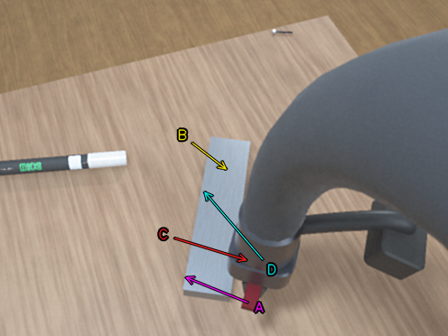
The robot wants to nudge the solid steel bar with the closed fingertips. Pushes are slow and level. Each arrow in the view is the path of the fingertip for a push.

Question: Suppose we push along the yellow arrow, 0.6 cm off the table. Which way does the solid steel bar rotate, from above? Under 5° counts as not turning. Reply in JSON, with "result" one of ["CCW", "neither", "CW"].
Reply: {"result": "CW"}

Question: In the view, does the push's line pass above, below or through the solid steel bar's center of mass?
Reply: Above it

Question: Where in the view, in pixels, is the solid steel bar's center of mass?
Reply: (219, 212)

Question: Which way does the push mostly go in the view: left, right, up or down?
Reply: right
